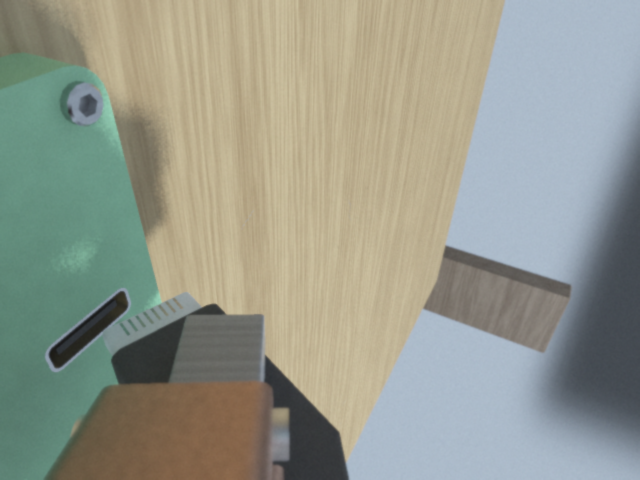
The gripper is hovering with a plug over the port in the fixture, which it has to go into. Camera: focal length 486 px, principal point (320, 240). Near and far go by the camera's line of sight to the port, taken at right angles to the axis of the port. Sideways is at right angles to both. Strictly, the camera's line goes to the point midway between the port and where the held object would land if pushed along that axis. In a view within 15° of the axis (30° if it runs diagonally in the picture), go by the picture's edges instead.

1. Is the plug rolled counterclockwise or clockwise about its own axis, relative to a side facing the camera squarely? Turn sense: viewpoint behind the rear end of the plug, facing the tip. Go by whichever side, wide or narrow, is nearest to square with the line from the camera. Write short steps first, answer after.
Across its tip, its midline runs from (103, 340) to (189, 298)
Square to the camera, that would run from (108, 348) to (186, 290)
So it's rolled about 16° clockwise
Answer: Clockwise
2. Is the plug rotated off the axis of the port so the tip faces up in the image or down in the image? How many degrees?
Up, 19 degrees
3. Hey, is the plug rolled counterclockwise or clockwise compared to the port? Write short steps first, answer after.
Across its tip, its midline runs from (103, 340) to (189, 298)
Matched to the port, that would run from (103, 341) to (189, 297)
So it's rolled about 2° clockwise
Answer: Clockwise
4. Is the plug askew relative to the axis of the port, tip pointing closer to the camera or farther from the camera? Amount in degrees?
Farther, 11 degrees
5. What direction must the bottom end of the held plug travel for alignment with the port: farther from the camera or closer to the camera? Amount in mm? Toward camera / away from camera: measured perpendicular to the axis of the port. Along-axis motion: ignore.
Closer, 2.5 mm
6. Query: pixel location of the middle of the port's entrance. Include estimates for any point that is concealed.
(91, 327)
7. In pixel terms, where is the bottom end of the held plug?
(148, 318)
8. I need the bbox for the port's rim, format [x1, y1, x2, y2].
[46, 287, 129, 371]
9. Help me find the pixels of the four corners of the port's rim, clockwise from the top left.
(46, 351), (123, 287), (129, 307), (56, 371)
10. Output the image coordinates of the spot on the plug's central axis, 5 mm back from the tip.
(161, 334)
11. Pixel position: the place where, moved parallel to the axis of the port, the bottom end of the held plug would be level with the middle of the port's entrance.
(116, 303)
